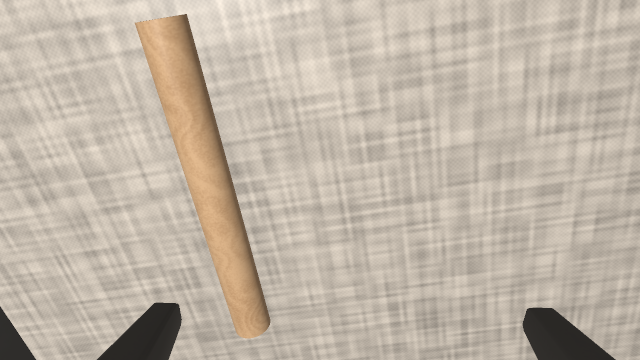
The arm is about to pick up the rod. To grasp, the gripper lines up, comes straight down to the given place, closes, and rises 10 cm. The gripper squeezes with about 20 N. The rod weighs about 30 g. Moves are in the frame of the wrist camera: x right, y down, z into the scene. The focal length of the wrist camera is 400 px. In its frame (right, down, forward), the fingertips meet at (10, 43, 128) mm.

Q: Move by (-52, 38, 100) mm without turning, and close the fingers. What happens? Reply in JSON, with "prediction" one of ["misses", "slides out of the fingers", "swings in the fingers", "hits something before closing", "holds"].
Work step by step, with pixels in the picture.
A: Open fingertips: (149, 321) and (342, 324)
Their height above the table: 8 mm
Way in: clear.
The fingers overlap it by 12 mm from their tips.
Width at the pads: 19 mm
Once gripped, the pads press on it head-on.
Weight: about 30 g
Center of mass: (215, 198), 80 mm horizontally from the middle of where it's gripped
The pads can hold that.
Answer: {"prediction": "holds"}

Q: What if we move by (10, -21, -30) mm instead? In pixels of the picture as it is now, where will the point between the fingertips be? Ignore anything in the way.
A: (401, 268)

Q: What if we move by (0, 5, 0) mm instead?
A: (352, 330)
